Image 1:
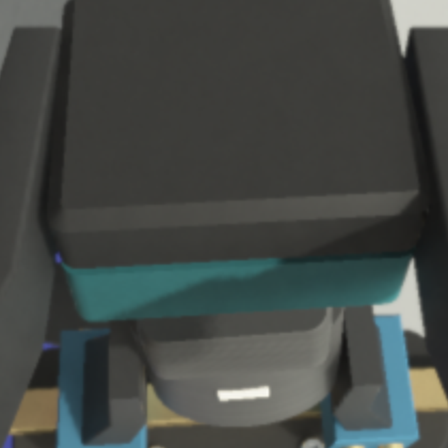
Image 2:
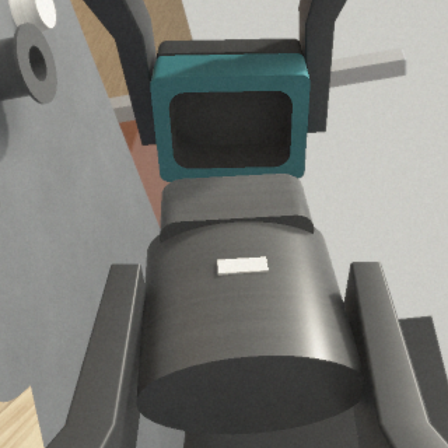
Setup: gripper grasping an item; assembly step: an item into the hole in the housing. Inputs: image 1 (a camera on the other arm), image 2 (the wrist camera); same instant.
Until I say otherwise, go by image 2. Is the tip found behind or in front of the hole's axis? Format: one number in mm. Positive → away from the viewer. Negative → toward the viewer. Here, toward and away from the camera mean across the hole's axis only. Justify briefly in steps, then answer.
Image 2: tip at x=232, y=214, hole at x=231, y=131
Image 1: tip at x=231, y=271, hole at x=233, y=194
Let g be the gap along the axis, d the offset away from image 2's camera, and s the offset to the right in image 2
s ≈ 0.0 mm
In image 2 it looks 17.2 mm out along the axis: 0.49 g + 0.87 d = 17.2
In image 1 it looks 11.1 mm out along the axis: 0.46 g - 0.89 d - 0.06 s = 11.1
Solving: g = 29.9 mm, d = 3.0 mm
Answer: 3.0

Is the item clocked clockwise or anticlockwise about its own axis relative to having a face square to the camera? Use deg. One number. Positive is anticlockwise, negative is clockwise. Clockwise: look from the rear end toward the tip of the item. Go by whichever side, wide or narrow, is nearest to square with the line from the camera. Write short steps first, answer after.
Across its tip, its midline runs from x=167, y=218 to x=296, y=211
Square to the camera, that would run from x=168, y=221 to x=296, y=207
So it's rolled about 4° clockwise
Answer: -4

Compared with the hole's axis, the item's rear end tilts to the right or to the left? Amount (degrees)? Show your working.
Tip at x=232, y=214
30 mm back along its center line: x=244, y=320
If it were straight, that would be at x=234, y=321
The difference has a component of 9.9 px to the right
At about 5.9 px/mm, that's 9.9 / 5.9 = 1.7 mm
Its rear end leans asin(1.7 / 30) = 3° that way, so its tip points to the left
Answer: 3° right

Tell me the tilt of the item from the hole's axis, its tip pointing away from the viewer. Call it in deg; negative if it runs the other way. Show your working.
Tip at x=232, y=214
30 mm back along its center line: x=244, y=320
If it were straight, that would be at x=234, y=321
The difference has a component of 0.6 px toward the viewer
At about 4.08 px/mm, that's 0.6 / 4.08 = 0.1 mm
Its rear end leans asin(0.1 / 30) = 0° that way
Answer: 0
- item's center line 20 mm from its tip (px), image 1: x=238, y=321
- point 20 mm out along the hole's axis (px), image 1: x=232, y=262
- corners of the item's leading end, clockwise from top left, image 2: x=163, y=179, x=299, y=172, x=295, y=246, x=171, y=253
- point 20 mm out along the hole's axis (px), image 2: x=232, y=176
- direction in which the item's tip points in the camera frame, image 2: [-0.07, -0.59, 0.80]
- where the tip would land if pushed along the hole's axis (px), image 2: x=231, y=141
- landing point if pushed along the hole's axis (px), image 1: x=231, y=173
